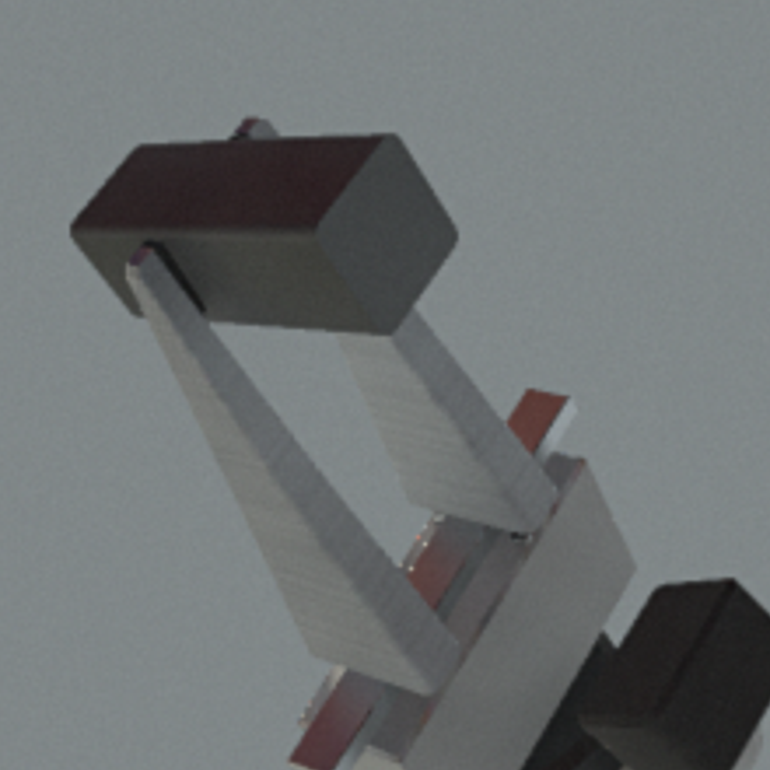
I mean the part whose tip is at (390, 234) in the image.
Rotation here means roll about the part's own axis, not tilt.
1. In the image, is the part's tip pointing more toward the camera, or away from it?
Toward

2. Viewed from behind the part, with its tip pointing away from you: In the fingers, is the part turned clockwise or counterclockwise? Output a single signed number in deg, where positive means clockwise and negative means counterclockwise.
-0.2

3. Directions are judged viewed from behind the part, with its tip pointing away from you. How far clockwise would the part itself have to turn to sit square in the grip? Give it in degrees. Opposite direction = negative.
0.2
